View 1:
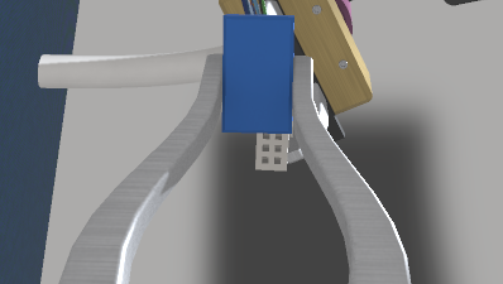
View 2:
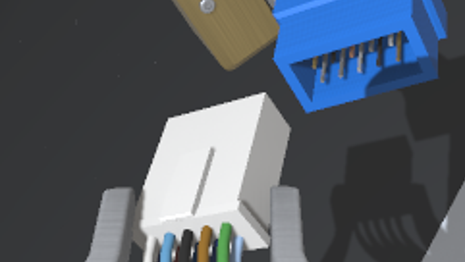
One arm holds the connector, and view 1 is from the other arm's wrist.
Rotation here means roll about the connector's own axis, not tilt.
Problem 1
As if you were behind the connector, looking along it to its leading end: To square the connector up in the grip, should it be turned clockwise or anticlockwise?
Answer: clockwise

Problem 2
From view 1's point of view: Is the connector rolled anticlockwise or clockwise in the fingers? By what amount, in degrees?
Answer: clockwise, 29 degrees
